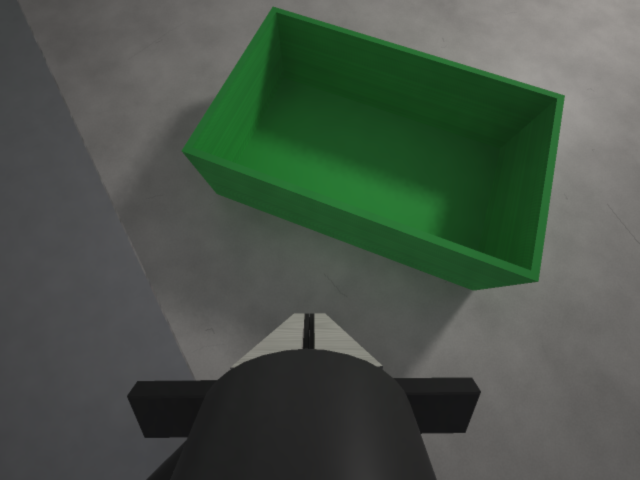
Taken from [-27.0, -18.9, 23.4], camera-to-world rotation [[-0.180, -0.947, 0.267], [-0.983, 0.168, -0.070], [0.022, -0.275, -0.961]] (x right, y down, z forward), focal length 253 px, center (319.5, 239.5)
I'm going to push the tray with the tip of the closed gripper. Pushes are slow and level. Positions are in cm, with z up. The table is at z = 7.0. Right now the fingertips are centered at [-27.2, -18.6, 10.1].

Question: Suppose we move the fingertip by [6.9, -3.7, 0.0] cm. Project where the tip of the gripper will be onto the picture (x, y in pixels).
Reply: [351, 184]

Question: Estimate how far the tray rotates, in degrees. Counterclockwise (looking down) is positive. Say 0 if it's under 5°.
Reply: 0
